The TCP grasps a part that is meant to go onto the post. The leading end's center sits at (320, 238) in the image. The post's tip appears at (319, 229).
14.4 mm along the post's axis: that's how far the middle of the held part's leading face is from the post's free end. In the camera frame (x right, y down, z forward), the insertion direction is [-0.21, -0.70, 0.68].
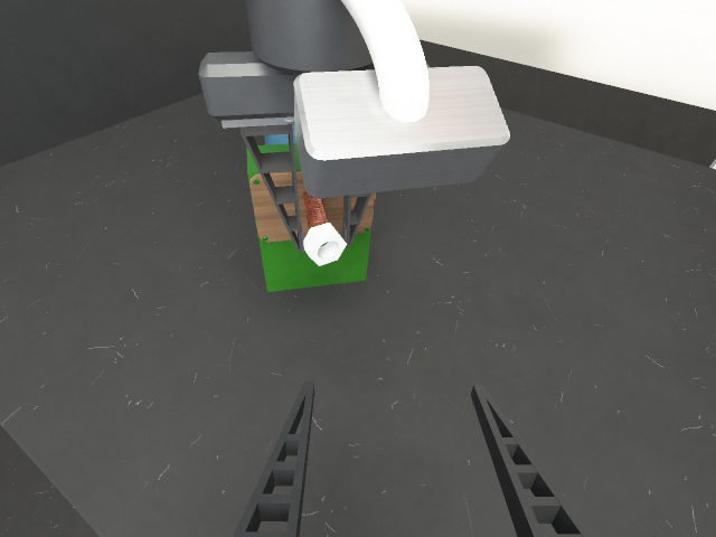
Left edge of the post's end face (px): (310, 231)

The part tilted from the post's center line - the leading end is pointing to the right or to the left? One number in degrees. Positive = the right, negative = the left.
-16

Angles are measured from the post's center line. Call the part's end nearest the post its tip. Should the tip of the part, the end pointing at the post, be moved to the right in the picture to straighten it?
Yes
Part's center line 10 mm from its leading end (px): (326, 247)
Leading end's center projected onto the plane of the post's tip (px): (317, 226)

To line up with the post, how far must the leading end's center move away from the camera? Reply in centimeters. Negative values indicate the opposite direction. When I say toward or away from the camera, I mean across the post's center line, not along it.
0.34

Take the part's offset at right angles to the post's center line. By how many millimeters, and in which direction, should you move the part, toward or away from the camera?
3.4 mm away from the camera
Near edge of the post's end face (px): (317, 222)
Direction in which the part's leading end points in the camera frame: [-0.48, -0.65, 0.59]

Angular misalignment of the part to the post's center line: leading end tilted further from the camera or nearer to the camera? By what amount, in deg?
Nearer, 3 degrees
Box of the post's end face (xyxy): [310, 221, 328, 236]
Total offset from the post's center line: 0.35 cm
